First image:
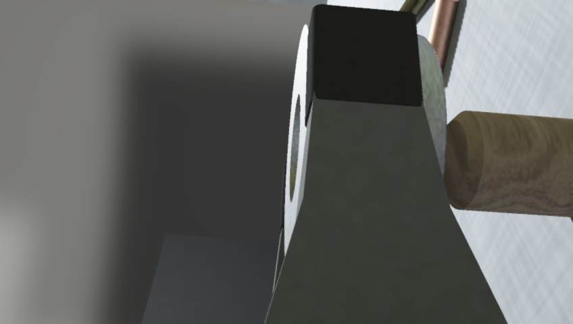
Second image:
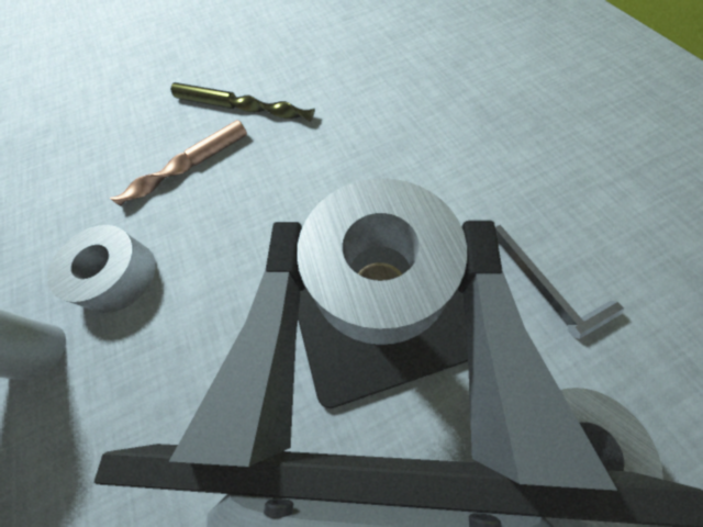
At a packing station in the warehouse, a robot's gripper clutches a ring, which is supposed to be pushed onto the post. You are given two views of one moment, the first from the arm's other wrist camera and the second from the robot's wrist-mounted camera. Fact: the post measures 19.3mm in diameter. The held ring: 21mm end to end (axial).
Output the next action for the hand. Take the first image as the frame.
It's lined up and straight, so push it straight on.
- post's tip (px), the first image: [450, 159]
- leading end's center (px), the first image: [401, 156]
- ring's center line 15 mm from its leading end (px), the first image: [324, 150]
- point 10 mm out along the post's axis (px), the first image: [399, 155]
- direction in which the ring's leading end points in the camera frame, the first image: [1.00, 0.07, 0.05]
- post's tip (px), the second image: [379, 284]
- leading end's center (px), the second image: [380, 274]
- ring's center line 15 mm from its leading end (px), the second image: [380, 254]
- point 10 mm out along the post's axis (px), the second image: [380, 274]
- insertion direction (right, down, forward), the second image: [0.08, 0.42, 0.91]
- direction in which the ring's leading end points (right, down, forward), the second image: [0.08, 0.42, 0.91]
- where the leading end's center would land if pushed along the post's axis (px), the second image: [380, 284]
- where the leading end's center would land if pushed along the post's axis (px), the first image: [450, 159]
